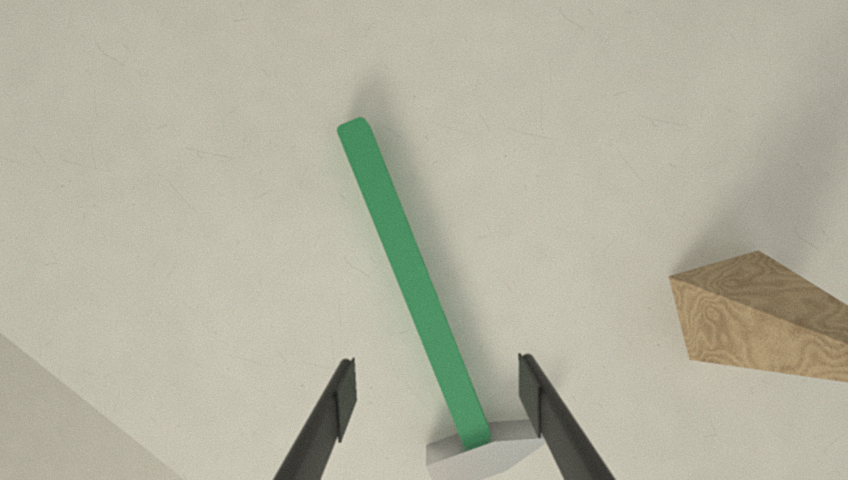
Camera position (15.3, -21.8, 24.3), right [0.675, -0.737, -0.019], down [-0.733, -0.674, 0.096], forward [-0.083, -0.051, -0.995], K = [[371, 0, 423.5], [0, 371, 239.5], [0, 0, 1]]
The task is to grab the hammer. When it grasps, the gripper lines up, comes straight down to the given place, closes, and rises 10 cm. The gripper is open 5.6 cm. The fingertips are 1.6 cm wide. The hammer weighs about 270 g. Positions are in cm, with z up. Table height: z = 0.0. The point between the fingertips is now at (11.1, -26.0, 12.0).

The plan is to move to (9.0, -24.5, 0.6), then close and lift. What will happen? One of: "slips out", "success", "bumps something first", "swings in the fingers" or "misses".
bumps something first

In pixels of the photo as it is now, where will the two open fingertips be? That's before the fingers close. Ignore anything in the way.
(353, 306) and (438, 303)
